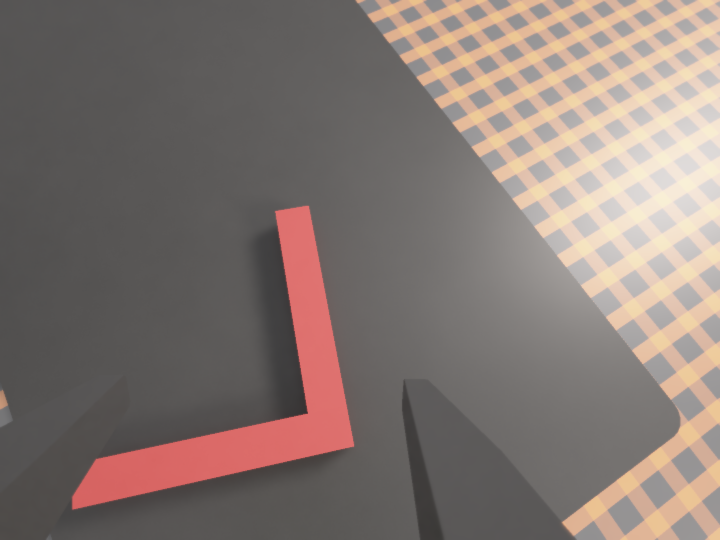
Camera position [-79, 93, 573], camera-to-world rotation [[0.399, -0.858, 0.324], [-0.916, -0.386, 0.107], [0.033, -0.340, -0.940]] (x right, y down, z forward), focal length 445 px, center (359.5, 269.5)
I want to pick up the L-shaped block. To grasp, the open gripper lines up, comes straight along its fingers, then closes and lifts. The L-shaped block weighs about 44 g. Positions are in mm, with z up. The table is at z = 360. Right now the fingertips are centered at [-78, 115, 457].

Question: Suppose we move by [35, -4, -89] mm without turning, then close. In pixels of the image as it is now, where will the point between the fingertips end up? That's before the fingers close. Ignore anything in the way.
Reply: [340, 339]

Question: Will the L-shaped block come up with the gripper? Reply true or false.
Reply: true

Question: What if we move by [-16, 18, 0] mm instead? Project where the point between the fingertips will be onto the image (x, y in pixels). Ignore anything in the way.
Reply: [168, 421]

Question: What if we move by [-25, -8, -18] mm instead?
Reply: [259, 499]

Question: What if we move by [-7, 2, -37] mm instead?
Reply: [270, 418]

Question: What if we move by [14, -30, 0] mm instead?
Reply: [398, 387]
